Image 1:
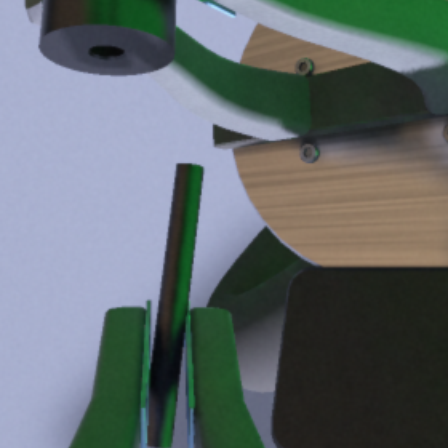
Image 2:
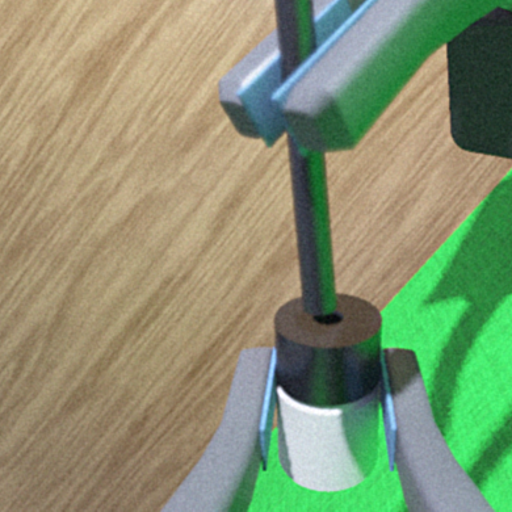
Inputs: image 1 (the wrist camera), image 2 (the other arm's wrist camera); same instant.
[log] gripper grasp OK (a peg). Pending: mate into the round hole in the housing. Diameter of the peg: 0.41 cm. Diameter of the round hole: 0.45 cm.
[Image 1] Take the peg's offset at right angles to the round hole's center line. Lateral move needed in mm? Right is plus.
-12.1 mm

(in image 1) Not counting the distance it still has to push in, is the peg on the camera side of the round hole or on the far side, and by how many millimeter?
On the far side, 14.0 mm.

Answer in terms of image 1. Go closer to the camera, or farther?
Closer.

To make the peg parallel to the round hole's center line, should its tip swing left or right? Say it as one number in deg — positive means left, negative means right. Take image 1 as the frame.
6

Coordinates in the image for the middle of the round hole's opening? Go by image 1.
[107, 52]

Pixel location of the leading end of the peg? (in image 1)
[190, 166]

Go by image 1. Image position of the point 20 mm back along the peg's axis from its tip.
[172, 307]

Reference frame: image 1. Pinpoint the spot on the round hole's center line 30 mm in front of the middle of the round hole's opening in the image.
[91, 293]

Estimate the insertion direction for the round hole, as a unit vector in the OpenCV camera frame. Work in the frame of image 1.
[0.04, -0.96, 0.28]

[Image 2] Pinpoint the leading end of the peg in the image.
[319, 307]

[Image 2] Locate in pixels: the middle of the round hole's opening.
[328, 317]

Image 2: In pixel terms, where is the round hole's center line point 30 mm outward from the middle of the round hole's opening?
[328, 132]

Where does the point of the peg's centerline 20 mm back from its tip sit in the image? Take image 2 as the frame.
[305, 141]

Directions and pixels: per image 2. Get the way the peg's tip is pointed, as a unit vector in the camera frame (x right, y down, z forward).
[0.08, 0.97, 0.21]

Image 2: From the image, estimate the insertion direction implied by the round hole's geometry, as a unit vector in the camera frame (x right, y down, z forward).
[0.00, 0.96, 0.27]

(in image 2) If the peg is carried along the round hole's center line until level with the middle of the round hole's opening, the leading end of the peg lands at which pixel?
[320, 390]

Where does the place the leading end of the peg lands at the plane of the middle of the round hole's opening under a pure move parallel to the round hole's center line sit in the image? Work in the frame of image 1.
[192, 90]
